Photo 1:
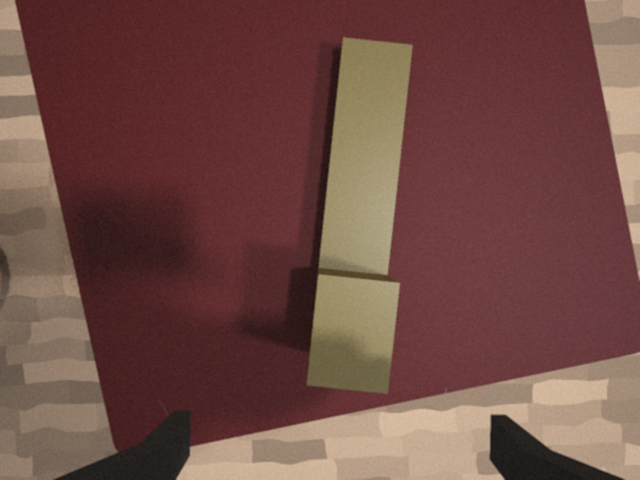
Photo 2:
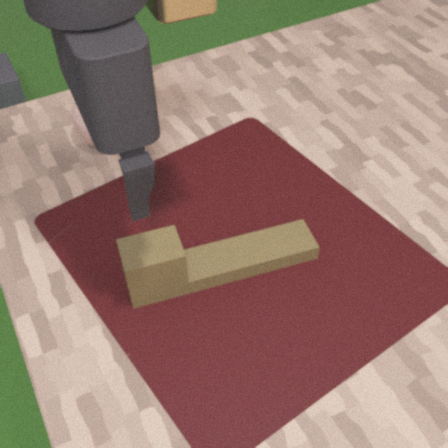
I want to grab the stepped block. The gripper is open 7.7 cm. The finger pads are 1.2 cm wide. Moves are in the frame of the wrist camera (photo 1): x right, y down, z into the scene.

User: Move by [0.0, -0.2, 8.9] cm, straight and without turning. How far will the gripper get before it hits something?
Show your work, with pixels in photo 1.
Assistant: Path of the gripper's tip: [340, 435] to [331, 343]
Height above the table: 11.5 cm to 2.6 cm
Nothing is in the way.
Answer: All the way

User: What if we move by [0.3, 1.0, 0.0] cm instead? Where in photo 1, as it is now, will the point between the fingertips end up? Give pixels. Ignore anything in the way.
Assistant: [350, 474]

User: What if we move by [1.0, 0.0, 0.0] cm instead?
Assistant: [380, 435]

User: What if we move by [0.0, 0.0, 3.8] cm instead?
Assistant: [335, 384]

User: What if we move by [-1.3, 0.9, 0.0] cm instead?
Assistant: [290, 468]
